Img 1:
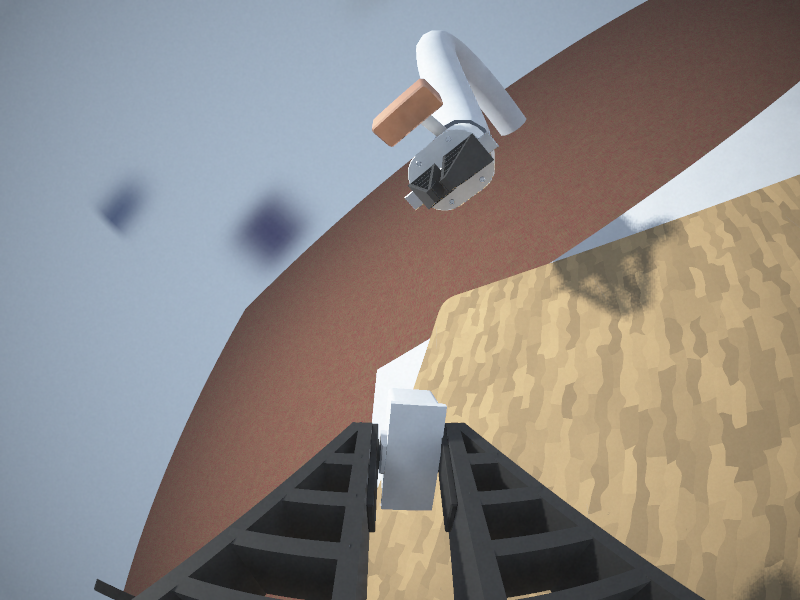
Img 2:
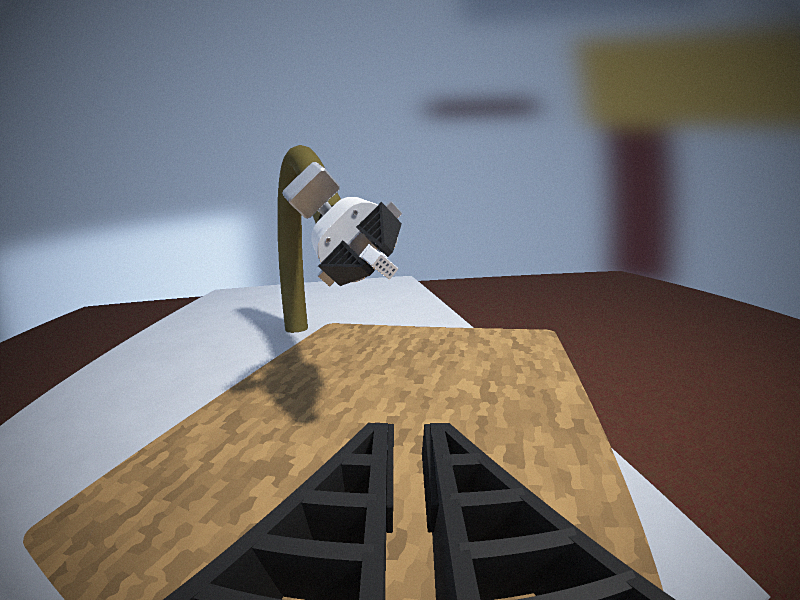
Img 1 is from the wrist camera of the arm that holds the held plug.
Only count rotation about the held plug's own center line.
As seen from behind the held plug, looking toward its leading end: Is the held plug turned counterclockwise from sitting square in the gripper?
No

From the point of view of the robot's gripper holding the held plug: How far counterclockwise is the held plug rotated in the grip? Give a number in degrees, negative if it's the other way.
-5

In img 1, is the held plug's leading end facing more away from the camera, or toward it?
Away

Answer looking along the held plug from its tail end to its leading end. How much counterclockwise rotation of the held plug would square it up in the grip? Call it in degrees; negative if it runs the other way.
5
